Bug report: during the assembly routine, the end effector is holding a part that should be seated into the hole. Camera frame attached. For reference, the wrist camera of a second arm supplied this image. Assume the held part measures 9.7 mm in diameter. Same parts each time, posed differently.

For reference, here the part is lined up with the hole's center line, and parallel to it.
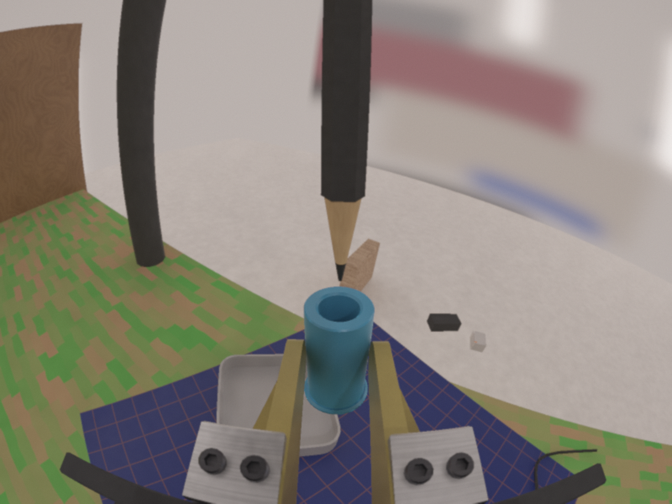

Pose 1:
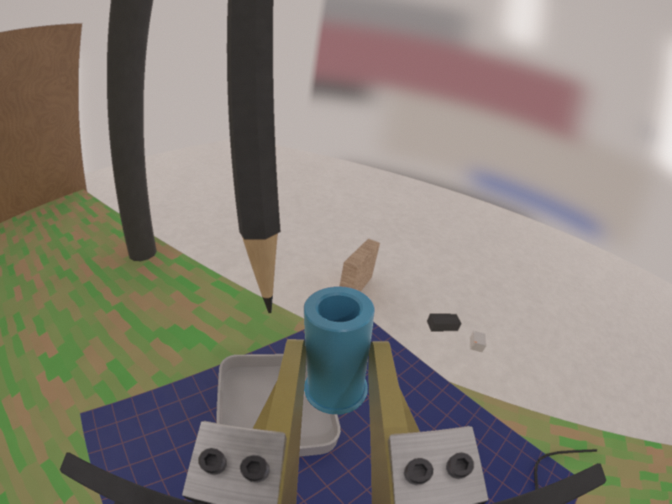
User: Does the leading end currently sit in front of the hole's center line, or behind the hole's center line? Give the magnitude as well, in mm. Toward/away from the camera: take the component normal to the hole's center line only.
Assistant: In front, 3 mm
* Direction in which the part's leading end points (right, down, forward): [0.00, 0.91, 0.42]

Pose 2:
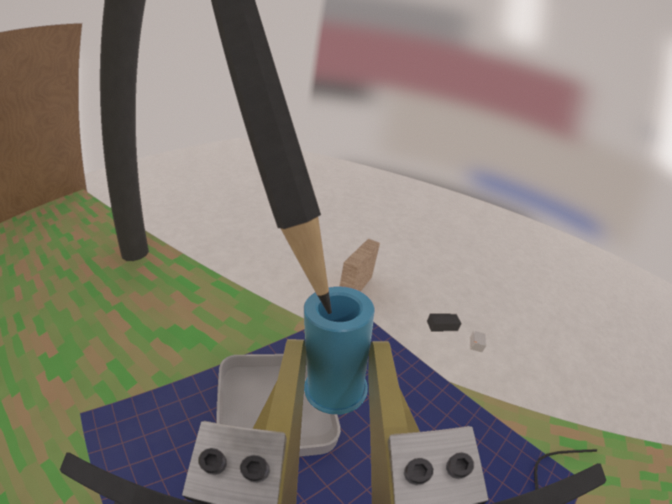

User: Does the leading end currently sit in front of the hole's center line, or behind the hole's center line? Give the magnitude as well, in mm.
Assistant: In front, 10 mm
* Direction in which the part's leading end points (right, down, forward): [0.28, 0.92, 0.26]

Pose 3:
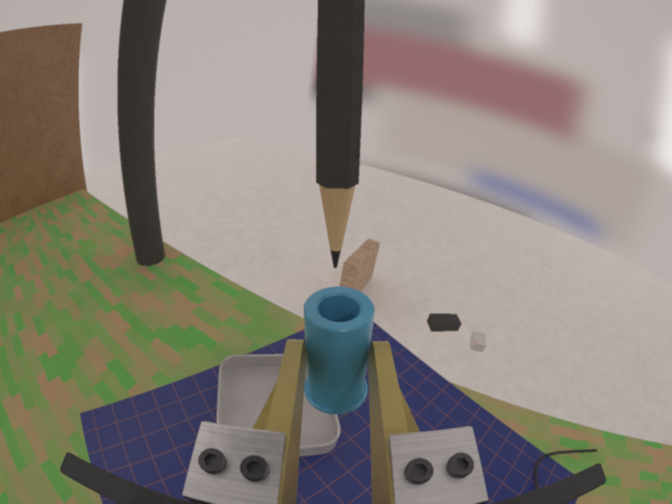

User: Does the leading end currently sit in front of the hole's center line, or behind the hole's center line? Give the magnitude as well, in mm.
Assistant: Behind, 3 mm
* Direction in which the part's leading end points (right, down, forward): [-0.02, 0.88, 0.47]

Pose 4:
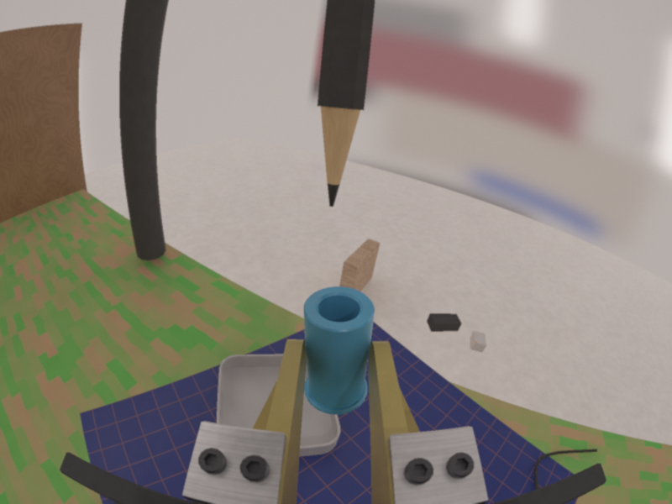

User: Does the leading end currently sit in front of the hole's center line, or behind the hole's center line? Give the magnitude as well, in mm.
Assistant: Behind, 2 mm
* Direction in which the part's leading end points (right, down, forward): [-0.09, 0.88, 0.47]

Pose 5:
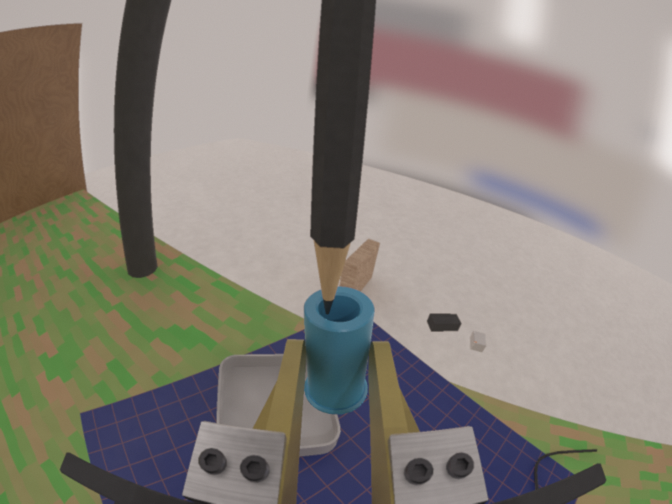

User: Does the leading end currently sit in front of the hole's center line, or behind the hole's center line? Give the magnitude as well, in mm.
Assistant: In front, 3 mm
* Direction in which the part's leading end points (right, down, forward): [-0.06, 0.86, 0.51]

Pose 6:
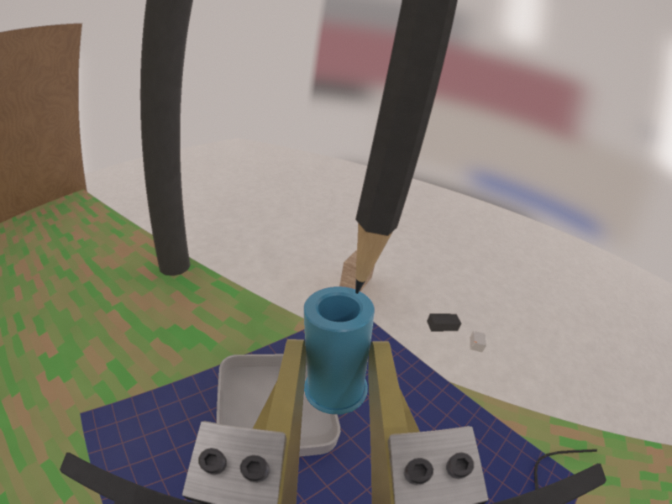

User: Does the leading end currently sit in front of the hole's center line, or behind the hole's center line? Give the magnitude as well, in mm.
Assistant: Behind, 2 mm
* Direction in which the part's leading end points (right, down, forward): [-0.15, 0.79, 0.60]

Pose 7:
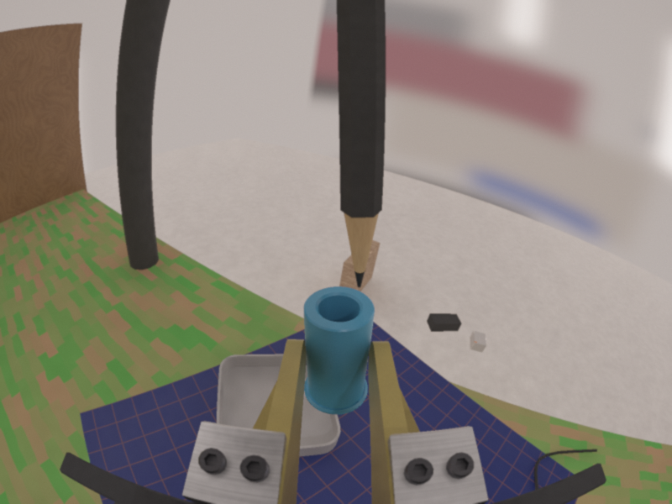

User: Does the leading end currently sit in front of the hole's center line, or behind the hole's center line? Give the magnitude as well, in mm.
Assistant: Behind, 4 mm
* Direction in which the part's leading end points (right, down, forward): [0.02, 0.86, 0.50]
